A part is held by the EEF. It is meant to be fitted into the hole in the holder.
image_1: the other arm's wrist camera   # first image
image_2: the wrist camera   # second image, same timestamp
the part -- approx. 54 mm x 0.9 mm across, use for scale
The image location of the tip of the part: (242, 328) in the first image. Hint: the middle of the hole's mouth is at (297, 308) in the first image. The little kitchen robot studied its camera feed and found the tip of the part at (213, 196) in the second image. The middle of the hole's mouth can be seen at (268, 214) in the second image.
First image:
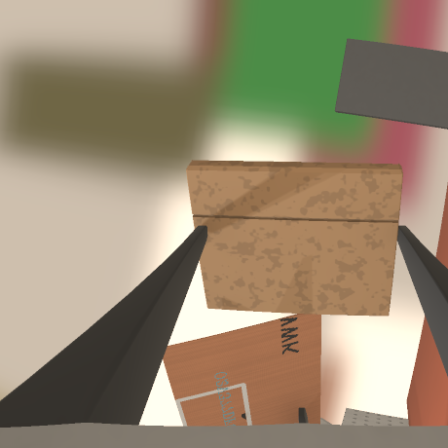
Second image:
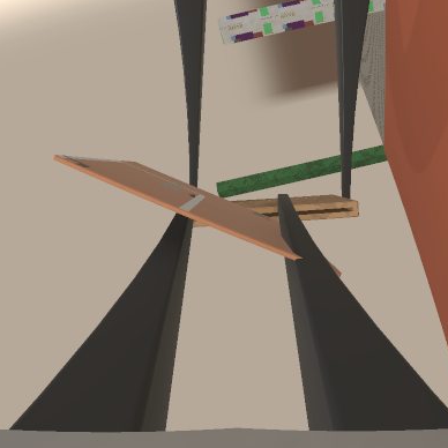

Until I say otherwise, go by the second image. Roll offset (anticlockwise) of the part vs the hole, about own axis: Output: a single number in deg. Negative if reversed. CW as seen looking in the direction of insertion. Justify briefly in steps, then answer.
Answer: Across its leading end, its midline runs from (138, 164) to (289, 226)
Matched to the hole, that would run from (133, 200) to (295, 191)
So it's rolled about 26° clockwise
Answer: -26
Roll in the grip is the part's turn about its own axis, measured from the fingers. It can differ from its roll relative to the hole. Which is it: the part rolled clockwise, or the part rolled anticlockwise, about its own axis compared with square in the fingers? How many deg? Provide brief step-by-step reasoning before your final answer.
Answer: Across its leading end, its midline runs from (138, 164) to (289, 226)
Square in the fingers, that would run from (132, 195) to (295, 195)
So it's rolled about 23° clockwise
Answer: Clockwise, 23°
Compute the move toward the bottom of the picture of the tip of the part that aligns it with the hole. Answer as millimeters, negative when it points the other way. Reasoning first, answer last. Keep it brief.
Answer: Leading end at (213, 196), hole at (268, 214)
Gap along the axis ≈ 3.2 mm
Pushed straight in, it lands at (214, 195)
Its miss has a component of 19.4 px toward the top of the picture
Scale that way ≈ 3.14 px/mm
Offset = 19.4 / 3.14 = 6.2 mm
Answer: 6.2
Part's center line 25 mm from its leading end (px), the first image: (249, 378)
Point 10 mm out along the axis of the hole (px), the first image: (298, 330)
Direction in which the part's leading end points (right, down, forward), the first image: [-0.02, -0.88, -0.47]
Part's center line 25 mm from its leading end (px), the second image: (210, 199)
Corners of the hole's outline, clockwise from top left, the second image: (186, 217), (349, 207), (349, 211), (186, 221)
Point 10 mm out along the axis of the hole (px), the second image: (270, 217)
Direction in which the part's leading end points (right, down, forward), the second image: [0.00, 0.04, 1.00]
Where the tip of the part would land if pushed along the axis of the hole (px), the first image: (241, 321)
